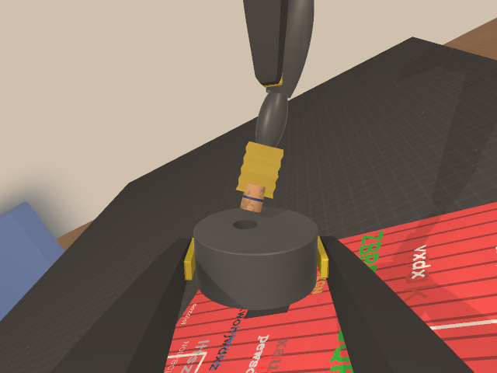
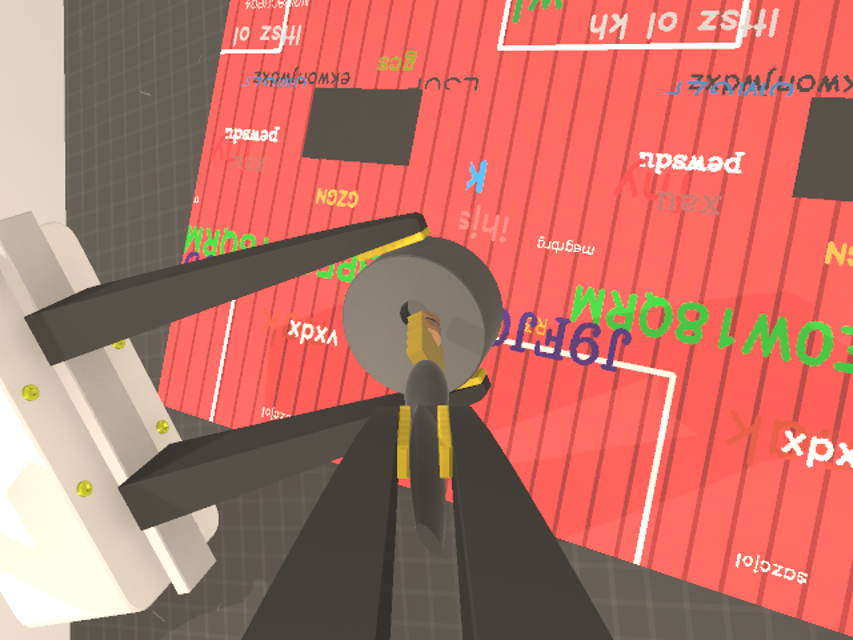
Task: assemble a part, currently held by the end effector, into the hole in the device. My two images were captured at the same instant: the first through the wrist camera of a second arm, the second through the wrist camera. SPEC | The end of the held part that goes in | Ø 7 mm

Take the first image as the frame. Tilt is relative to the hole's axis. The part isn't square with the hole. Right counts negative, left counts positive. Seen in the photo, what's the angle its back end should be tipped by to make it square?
15°
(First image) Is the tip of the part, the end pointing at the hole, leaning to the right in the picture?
No
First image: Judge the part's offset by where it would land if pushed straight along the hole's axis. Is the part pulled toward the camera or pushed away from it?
pushed
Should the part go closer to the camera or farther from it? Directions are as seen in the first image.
Closer
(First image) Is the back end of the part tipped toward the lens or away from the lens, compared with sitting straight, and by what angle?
Away from the lens, 15°
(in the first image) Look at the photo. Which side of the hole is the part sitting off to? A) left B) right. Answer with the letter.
B
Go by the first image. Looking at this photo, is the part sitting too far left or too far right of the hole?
It's sitting too far right.
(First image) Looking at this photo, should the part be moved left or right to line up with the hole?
It should be moved left.
